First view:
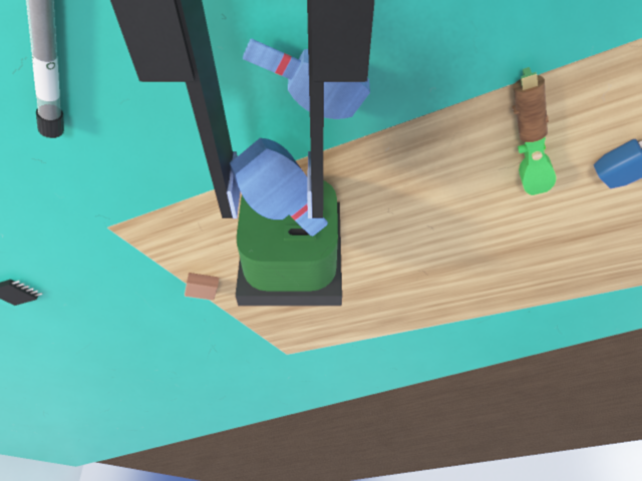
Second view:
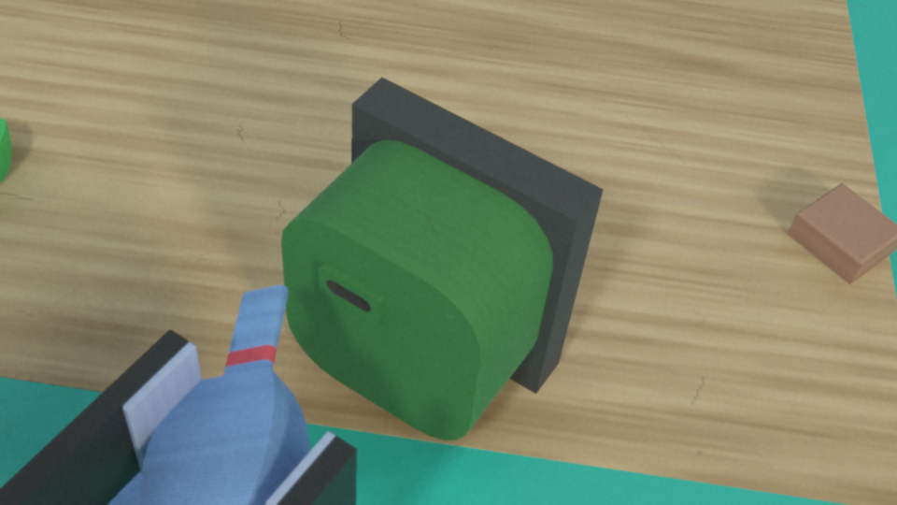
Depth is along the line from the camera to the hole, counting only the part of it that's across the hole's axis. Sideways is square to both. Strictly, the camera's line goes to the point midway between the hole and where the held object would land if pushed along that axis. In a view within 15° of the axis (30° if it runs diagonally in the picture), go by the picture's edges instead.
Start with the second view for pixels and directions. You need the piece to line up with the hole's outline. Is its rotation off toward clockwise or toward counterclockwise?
It's off toward counterclockwise.
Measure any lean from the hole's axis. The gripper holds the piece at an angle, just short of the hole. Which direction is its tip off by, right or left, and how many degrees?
Left, 26 degrees
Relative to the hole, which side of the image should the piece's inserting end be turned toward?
Right
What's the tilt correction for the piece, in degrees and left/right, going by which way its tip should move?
26° right
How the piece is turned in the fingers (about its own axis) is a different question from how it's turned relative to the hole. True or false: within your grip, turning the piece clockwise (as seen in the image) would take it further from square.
False
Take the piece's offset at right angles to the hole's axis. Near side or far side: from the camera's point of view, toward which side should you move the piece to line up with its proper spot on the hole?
Far side
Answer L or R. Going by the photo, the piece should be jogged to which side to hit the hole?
R
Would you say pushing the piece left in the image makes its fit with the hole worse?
Yes
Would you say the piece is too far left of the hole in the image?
Yes
